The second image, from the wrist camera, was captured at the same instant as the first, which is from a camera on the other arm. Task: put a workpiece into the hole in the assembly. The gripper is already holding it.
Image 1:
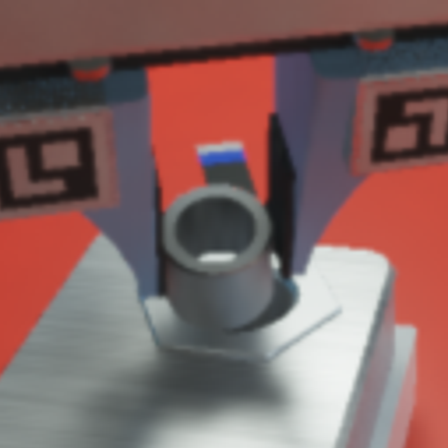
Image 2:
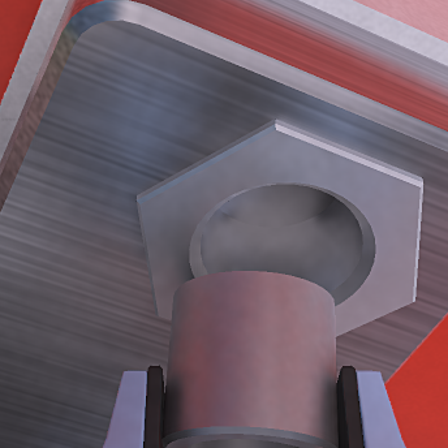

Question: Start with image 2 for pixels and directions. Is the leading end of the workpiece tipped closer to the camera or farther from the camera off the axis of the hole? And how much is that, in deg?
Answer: closer, 22°
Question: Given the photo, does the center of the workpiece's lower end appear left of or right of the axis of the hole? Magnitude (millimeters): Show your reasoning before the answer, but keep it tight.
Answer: Leading end at [253, 303], hole at [282, 255]
Gap along the axis ≈ 4.5 mm
Pushed straight in, it lands at [252, 273]
Its miss has a component of 31.3 px left
Scale that way ≈ 9.0 px/mm
Offset = 31.3 / 9.0 = 3.5 mm
Final answer: left, 3.5 mm
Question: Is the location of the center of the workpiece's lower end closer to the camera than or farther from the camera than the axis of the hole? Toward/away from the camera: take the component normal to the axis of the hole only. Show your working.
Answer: Image 2: leading end at [253, 303], hole at [282, 255]
Image 1: leading end at [219, 284], hole at [237, 295]
Let g be the gap along the axis, d the offset away from image 2's camera, and s the offset to the right in image 2
s ≈ -3.5 mm
In image 2 it looks 4.8 mm out along the axis: 0.69 g + 0.72 d + 0.02 s = 4.8
In image 1 it looks 2.0 mm out along the axis: 0.83 g - 0.54 d + 0.13 s = 2.0
Solving: g = 4.5 mm, d = 2.4 mm
Final answer: farther
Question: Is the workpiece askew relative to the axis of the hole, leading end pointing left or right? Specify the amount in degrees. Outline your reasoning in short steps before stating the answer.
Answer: Leading end at [253, 303]
10 mm back along its center line: [250, 398]
If it were straight, that would be at [257, 379]
The difference has a component of 8.8 px left
At about 10.09 px/mm, that's 8.8 / 10.09 = 0.9 mm
Its back end leans asin(0.9 / 10) = 5° that way, so its leading end points right
Final answer: right, 5°
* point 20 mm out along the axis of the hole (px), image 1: [232, 189]
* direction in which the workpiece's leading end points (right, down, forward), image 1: [-0.07, 0.61, 0.79]
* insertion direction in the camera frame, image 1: [-0.01, 0.87, 0.49]
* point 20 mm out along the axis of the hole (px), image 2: [296, 410]
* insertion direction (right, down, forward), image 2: [0.00, -0.54, 0.84]
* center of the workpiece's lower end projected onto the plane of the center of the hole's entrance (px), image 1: [220, 307]
